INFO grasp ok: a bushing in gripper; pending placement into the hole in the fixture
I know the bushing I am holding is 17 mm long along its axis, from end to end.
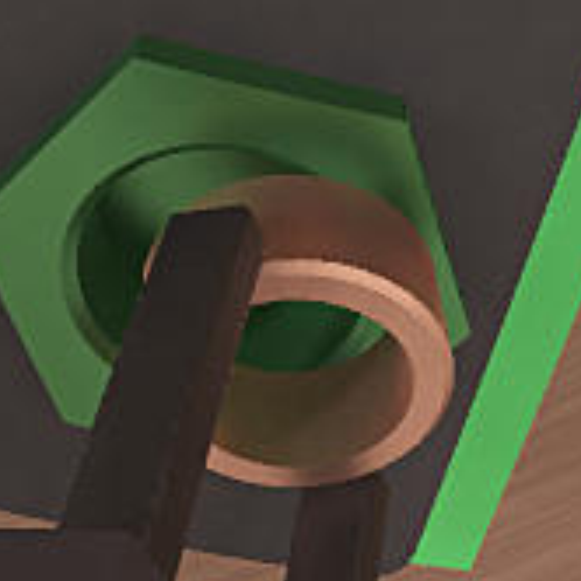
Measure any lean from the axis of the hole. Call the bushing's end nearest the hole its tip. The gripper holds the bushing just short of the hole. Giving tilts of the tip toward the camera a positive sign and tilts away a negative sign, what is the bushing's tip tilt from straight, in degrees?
+5°
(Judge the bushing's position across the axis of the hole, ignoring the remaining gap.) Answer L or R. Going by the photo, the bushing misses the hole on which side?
R
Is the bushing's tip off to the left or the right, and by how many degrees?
The left, 2°
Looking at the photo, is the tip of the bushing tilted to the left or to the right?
To the left.
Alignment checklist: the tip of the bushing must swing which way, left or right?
right
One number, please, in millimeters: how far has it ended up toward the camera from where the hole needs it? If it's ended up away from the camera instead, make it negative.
+4 mm
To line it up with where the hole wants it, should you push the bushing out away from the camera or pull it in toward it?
Push out
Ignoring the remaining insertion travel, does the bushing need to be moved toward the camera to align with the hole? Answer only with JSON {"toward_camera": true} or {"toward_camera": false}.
{"toward_camera": false}
